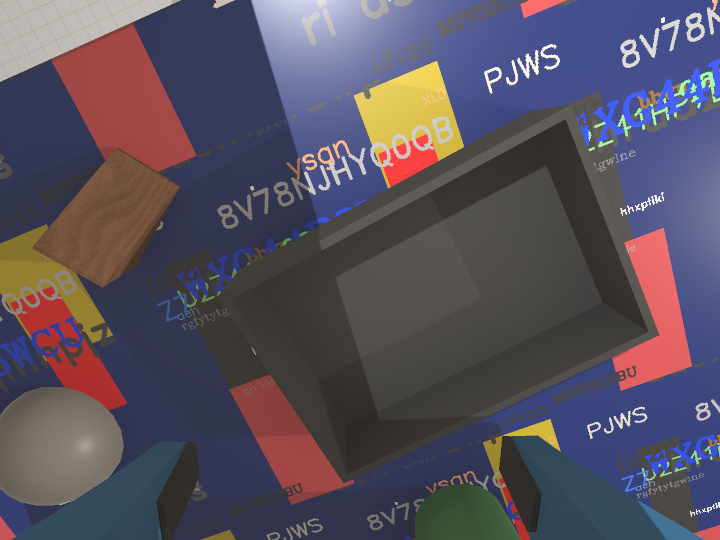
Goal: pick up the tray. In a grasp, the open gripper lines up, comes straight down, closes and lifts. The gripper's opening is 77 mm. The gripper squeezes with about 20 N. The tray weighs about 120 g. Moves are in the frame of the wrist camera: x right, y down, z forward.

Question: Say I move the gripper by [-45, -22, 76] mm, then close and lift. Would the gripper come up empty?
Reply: Yes.

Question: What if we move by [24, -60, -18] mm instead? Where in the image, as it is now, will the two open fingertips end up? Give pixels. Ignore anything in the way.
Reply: [281, 210] and [637, 208]

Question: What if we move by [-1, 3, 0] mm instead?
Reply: [194, 471] and [495, 466]

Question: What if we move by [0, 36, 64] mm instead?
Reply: [255, 482] and [450, 478]

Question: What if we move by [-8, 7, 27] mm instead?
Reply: [202, 445] and [448, 440]

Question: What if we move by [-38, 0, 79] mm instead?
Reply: [175, 381] and [355, 378]

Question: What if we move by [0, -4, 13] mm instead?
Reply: [214, 425] and [486, 420]

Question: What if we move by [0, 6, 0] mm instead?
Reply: [198, 483] and [500, 477]
